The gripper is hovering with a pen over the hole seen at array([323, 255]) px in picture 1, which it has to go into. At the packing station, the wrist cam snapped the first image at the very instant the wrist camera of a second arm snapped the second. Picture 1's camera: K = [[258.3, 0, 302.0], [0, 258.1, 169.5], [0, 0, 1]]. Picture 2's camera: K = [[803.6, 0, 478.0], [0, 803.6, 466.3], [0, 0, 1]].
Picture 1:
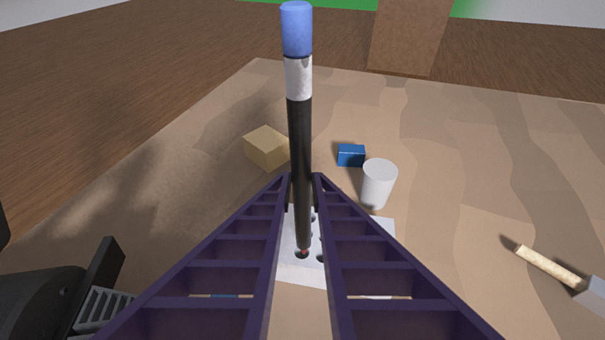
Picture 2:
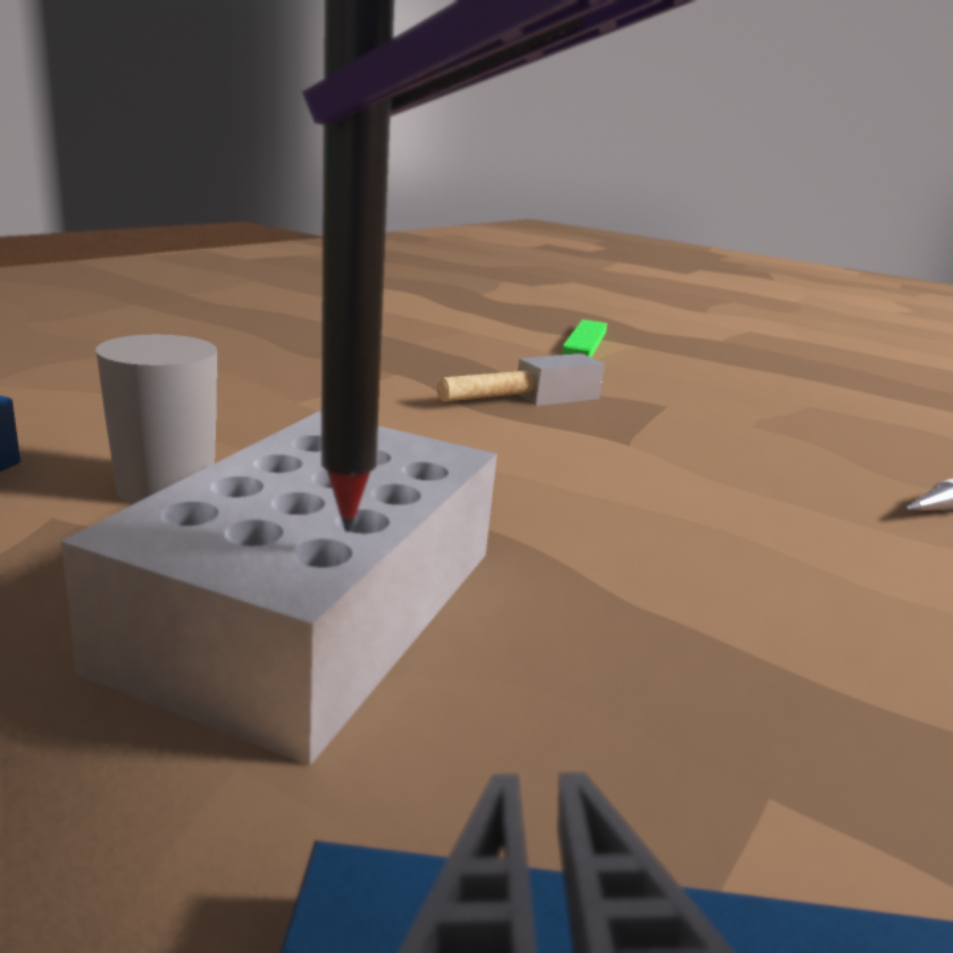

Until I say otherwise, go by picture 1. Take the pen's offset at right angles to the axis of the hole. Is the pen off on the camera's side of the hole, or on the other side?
the camera's side
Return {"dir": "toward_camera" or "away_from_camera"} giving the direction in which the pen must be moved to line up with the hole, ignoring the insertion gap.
{"dir": "away_from_camera"}
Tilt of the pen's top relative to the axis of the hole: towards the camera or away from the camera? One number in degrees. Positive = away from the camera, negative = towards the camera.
0
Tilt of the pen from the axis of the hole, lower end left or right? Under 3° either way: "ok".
ok
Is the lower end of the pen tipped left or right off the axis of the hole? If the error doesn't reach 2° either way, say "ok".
ok
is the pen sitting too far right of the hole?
no
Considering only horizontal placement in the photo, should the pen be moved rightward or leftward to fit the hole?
It should be moved rightward.
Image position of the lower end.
(304, 254)
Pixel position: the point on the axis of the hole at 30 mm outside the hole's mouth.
(325, 231)
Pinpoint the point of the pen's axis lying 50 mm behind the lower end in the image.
(302, 208)
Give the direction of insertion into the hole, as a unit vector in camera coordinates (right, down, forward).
[0.00, 0.73, 0.68]
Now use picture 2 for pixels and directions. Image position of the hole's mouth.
(362, 521)
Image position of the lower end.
(347, 530)
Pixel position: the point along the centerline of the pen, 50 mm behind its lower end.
(353, 259)
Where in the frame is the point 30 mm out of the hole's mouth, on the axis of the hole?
(369, 380)
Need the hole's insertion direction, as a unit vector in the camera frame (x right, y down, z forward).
[-0.10, 0.92, 0.39]
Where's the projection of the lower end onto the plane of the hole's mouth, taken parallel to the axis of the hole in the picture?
(346, 553)
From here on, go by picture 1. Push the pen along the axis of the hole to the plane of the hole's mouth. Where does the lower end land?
(303, 257)
